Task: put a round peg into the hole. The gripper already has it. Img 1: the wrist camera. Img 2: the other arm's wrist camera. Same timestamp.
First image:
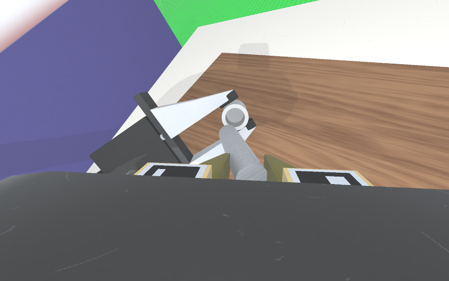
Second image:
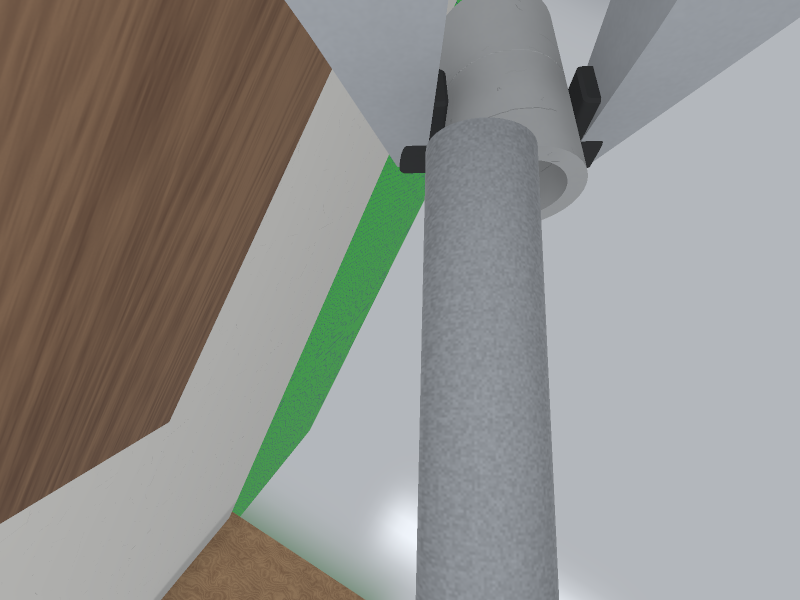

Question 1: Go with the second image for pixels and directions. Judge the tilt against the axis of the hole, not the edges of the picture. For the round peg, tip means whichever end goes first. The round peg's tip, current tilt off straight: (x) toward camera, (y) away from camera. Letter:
x

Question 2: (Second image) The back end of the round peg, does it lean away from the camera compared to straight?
Yes

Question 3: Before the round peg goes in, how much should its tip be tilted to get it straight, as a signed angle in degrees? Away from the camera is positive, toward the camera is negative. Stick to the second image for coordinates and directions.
+6°

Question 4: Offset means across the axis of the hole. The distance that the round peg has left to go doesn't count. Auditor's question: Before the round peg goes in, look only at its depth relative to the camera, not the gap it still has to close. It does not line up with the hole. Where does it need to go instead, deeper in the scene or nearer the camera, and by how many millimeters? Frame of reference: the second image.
Deeper in the scene, 12.4 mm

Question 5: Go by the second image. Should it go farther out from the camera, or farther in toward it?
Farther out from the camera, 12.4 mm.

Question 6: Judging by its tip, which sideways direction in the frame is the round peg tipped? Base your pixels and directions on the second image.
Right

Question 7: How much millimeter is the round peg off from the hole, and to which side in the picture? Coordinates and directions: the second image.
4.0 mm to the left
